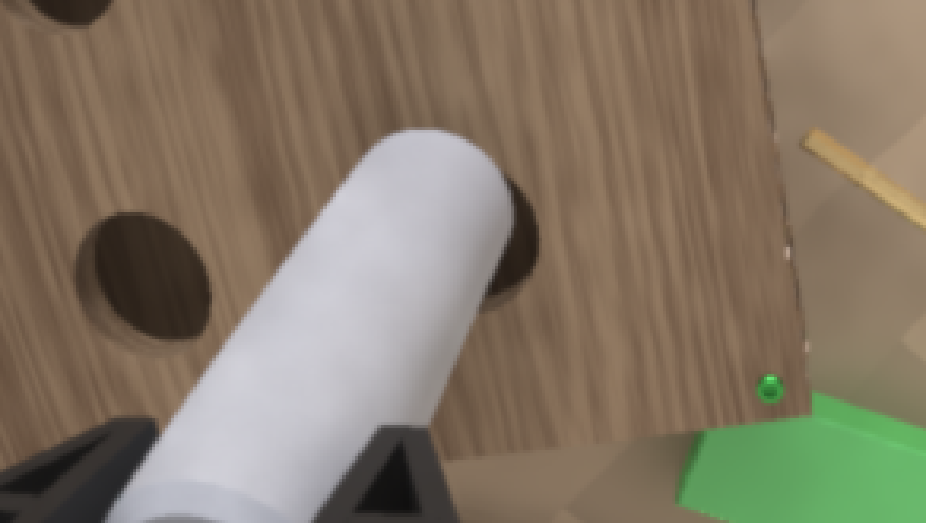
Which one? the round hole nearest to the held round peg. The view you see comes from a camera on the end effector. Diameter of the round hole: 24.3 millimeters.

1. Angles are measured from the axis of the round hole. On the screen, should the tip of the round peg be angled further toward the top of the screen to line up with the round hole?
No

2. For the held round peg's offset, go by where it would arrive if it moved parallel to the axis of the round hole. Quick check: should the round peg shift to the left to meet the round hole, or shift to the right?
It should shift to the right.

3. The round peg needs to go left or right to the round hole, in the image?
Right

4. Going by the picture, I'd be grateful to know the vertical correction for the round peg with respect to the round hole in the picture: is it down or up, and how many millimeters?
Down, 6.8 mm

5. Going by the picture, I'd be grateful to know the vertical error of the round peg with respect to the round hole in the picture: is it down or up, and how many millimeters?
Up, 6.8 mm
